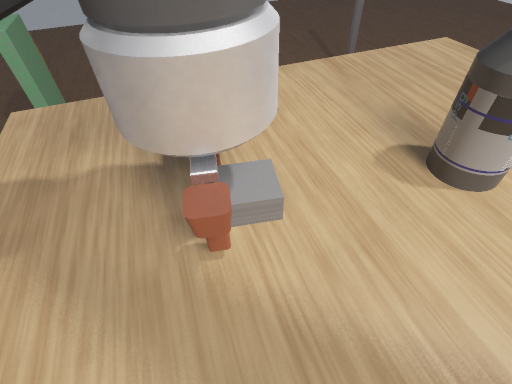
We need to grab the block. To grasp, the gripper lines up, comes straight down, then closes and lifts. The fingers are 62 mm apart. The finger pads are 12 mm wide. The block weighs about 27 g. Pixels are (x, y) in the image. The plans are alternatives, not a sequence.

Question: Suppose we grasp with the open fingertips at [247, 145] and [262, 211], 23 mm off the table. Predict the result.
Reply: The fingers miss it, and close on air.

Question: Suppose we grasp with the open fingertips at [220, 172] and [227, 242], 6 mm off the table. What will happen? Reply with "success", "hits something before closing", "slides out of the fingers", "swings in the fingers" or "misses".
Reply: success

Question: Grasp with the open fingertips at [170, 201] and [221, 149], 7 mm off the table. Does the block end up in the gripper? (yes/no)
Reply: no

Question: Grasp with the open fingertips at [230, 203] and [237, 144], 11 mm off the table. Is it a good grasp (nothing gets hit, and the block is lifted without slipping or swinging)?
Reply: No

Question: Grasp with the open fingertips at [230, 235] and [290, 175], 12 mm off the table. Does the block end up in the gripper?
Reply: No

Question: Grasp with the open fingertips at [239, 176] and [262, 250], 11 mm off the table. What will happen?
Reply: A finger hits the block on the way in.

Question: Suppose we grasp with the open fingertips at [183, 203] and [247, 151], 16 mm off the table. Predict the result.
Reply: It slips out as the fingers close.

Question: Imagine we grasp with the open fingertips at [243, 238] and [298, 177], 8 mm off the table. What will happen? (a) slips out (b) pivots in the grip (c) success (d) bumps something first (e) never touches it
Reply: a

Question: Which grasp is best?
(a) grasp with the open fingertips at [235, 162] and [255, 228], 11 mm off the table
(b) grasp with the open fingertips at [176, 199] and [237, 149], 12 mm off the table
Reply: (a)

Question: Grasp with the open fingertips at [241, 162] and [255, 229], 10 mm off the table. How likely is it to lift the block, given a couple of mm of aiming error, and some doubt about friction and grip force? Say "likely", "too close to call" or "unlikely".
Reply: likely
